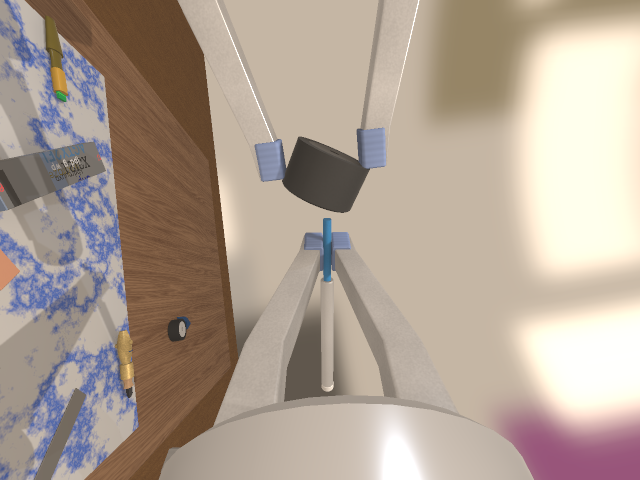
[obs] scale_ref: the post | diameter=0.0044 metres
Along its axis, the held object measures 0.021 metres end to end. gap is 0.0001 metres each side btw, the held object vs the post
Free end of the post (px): (327, 219)
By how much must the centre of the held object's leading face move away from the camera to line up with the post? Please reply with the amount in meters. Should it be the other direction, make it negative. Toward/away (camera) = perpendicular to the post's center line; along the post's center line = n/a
0.011
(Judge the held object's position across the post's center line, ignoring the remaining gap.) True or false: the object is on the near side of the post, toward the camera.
True
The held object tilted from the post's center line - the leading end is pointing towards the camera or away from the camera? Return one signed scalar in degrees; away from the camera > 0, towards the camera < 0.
0.2
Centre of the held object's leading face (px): (316, 195)
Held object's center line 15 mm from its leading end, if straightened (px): (315, 162)
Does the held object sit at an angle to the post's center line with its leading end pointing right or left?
Left
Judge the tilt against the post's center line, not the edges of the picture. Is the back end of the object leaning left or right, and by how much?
Right, 23.4°
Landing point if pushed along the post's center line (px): (316, 226)
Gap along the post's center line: 0.015 m
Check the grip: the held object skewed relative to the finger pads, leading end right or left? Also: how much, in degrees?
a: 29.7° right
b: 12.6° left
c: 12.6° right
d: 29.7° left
d
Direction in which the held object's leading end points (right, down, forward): [-0.39, 0.85, 0.37]
